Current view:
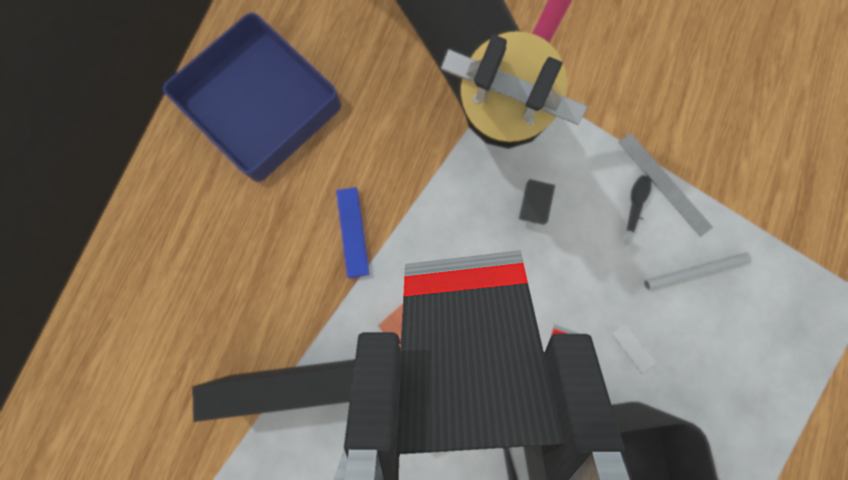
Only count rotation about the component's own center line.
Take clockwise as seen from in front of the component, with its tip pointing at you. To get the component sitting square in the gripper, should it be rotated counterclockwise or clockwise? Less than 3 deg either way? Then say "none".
counterclockwise
